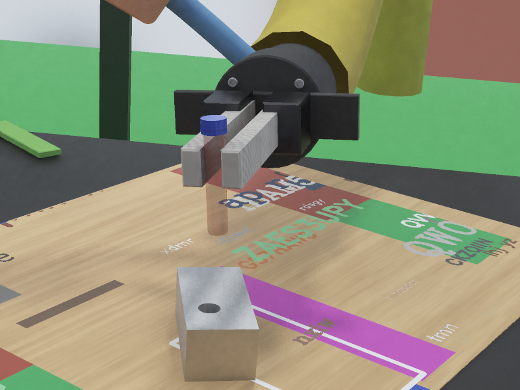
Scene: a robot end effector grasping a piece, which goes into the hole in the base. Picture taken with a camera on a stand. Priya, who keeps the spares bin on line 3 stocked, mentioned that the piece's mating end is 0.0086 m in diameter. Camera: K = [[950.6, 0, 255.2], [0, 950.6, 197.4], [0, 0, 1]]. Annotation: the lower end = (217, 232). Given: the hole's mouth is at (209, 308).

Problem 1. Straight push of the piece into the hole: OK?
No. Swing the piece's top 5° right and 2° to the near side, pivoting on its lower end. Move the piece 2 mm left. Then guide it straight in.
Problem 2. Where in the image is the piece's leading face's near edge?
(217, 235)
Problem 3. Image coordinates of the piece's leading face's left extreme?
(208, 232)
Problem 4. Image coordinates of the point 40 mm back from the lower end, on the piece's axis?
(214, 140)
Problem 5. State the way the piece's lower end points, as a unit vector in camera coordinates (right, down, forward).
[0.03, 0.95, 0.31]
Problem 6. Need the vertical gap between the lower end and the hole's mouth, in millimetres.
35 mm
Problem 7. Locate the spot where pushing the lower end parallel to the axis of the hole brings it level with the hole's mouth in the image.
(213, 308)
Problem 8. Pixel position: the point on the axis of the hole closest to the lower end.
(213, 232)
